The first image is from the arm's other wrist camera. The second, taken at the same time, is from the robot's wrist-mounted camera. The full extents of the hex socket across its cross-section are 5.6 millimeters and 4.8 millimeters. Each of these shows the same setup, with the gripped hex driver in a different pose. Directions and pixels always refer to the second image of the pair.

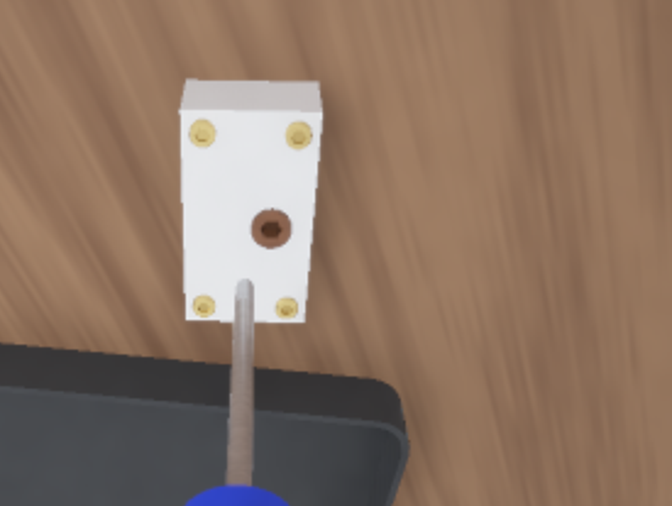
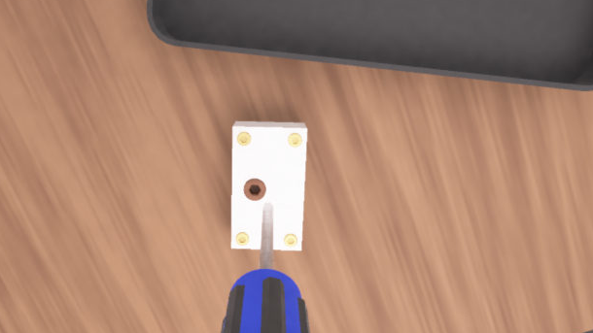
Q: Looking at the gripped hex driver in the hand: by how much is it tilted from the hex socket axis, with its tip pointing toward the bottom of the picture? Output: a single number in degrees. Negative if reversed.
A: -2
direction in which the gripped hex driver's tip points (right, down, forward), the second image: [0.04, -0.31, 0.95]

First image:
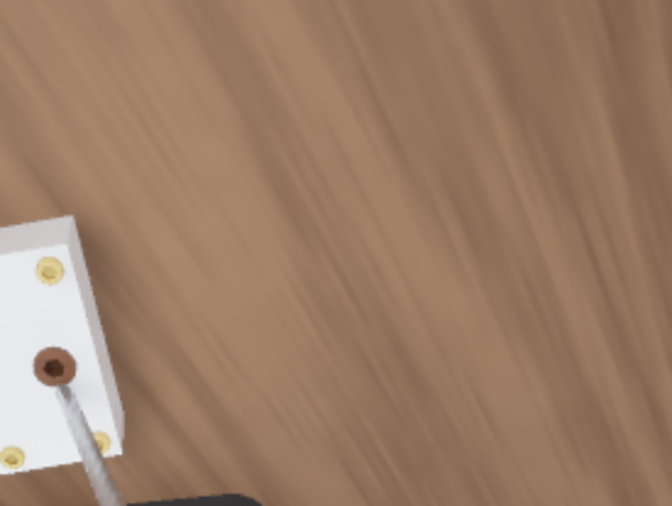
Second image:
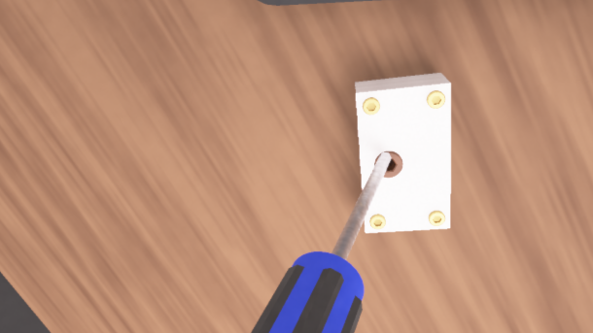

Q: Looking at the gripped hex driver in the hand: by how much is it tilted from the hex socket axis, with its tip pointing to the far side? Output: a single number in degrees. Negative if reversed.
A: -2
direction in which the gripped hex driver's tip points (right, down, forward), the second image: [0.39, -0.48, 0.79]

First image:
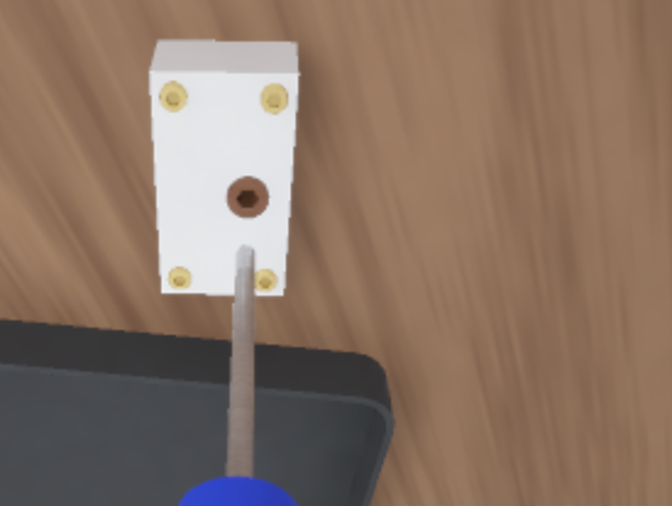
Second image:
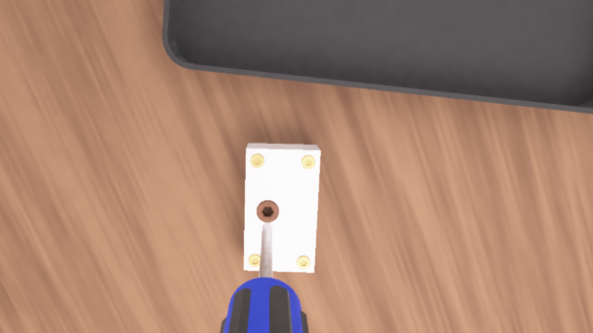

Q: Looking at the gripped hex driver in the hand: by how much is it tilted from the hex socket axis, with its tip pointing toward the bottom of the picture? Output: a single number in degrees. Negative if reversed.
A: 0
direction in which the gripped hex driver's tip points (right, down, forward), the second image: [0.03, -0.24, 0.97]

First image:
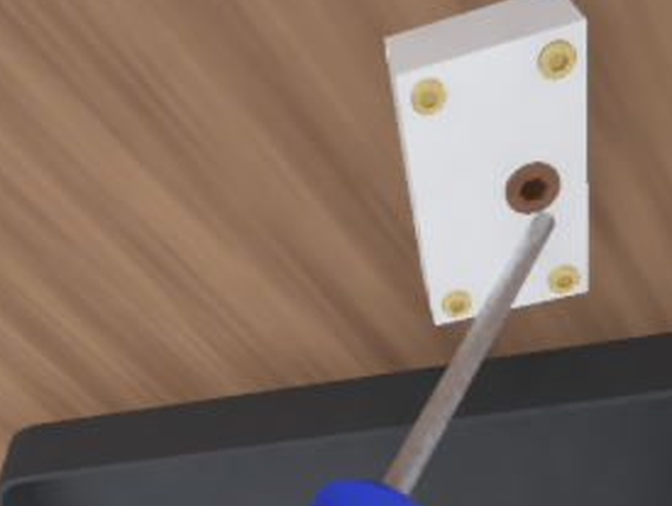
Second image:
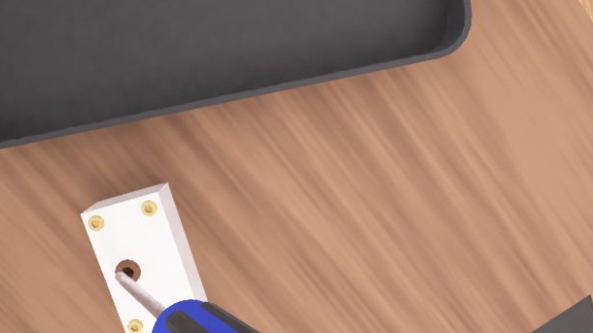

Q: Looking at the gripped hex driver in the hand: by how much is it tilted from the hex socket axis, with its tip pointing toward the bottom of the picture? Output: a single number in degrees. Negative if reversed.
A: 8
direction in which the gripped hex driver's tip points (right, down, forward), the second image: [-0.45, -0.07, 0.89]
